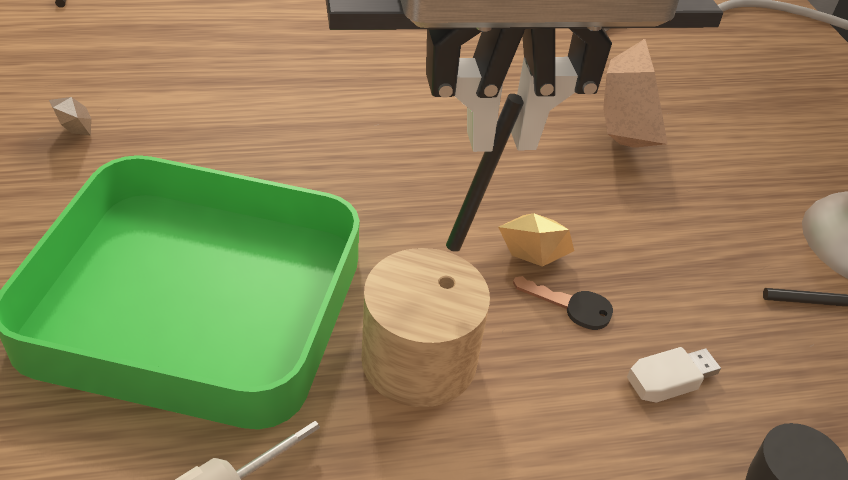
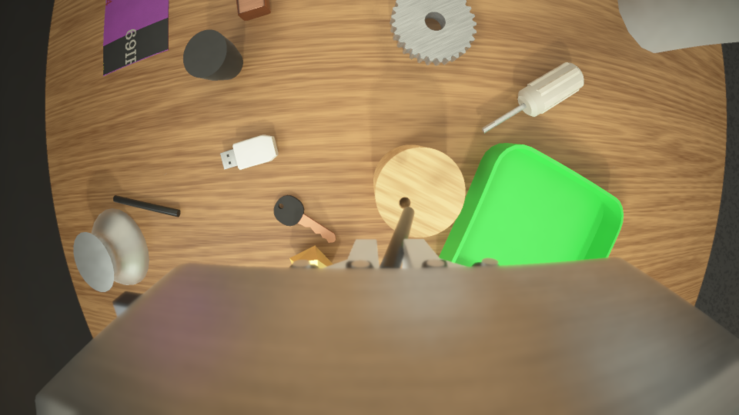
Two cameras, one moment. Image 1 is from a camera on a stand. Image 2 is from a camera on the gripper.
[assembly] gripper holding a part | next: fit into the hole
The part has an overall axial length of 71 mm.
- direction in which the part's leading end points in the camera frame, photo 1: [-0.29, 0.71, 0.64]
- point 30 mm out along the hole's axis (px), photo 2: [412, 216]
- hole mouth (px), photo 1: [446, 282]
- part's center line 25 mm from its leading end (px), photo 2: [403, 227]
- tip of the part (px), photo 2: [408, 212]
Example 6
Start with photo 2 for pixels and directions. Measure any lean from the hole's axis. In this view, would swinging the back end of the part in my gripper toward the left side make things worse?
Yes
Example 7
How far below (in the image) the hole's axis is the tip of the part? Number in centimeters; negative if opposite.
0.06
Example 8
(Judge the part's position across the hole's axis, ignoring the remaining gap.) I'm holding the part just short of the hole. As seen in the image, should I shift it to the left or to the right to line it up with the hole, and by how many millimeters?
To the right, 0.8 mm
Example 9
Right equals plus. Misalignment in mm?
-0.8 mm
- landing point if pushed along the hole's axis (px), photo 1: [448, 280]
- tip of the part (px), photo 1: [453, 246]
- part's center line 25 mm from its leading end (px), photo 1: [473, 199]
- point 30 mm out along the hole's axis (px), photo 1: [454, 230]
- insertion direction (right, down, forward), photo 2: [0.00, -0.24, 0.97]
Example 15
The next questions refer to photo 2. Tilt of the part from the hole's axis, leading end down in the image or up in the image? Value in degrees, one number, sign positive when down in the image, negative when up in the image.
-1.0
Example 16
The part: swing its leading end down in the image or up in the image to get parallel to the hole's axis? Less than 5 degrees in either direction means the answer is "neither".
neither
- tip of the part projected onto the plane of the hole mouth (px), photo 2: [403, 203]
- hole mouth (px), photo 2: [405, 202]
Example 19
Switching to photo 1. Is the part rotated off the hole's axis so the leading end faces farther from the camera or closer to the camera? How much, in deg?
4.3 degrees closer
